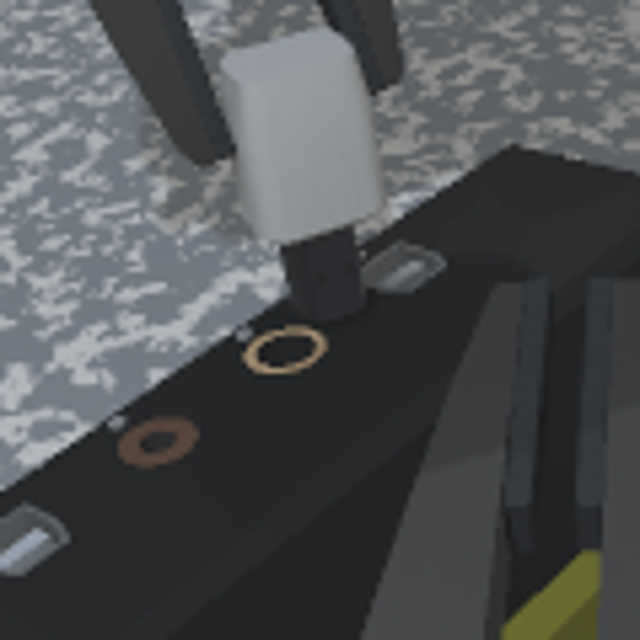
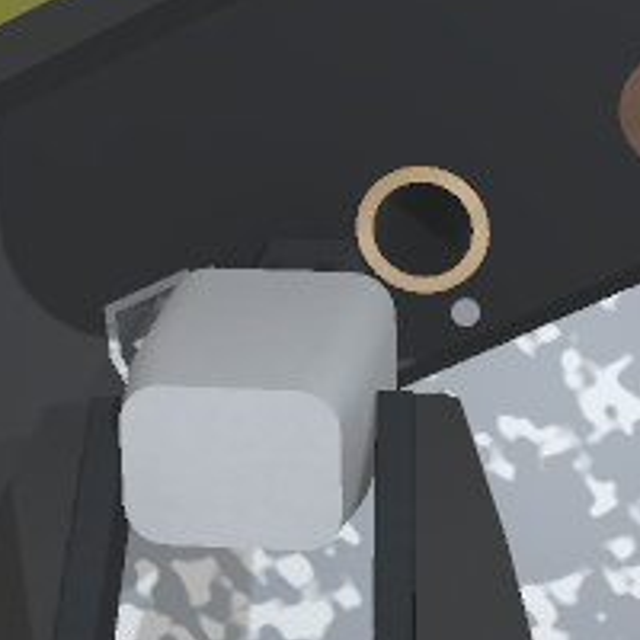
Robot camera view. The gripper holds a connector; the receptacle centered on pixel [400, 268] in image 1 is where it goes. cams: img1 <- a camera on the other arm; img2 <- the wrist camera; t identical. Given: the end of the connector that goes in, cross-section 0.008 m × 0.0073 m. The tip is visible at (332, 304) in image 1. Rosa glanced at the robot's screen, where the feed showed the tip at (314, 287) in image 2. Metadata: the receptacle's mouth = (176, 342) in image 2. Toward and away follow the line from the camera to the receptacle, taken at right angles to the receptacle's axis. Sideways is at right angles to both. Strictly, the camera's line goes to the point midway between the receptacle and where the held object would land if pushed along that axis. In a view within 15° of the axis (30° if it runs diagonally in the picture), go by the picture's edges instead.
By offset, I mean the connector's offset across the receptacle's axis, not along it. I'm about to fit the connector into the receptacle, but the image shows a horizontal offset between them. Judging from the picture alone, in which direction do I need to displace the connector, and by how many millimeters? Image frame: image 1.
Right, 8.5 mm.
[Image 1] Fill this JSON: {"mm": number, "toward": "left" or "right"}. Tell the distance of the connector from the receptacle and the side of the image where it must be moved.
{"mm": 8.5, "toward": "right"}
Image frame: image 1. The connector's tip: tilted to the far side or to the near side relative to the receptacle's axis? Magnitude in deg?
0°
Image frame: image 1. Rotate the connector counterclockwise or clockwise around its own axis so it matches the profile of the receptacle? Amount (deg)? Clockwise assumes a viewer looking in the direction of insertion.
27° counterclockwise
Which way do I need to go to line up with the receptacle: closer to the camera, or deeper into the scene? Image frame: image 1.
Deeper into the scene.
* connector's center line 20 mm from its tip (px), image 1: (303, 148)
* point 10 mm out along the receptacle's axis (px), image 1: (388, 195)
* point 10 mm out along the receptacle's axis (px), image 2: (146, 395)
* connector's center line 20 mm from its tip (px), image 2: (264, 396)
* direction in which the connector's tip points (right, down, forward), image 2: [0.14, -0.36, 0.92]
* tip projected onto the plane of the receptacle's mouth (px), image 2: (317, 280)
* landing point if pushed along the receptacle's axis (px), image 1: (334, 314)
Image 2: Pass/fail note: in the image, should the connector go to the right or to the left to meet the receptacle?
To the left
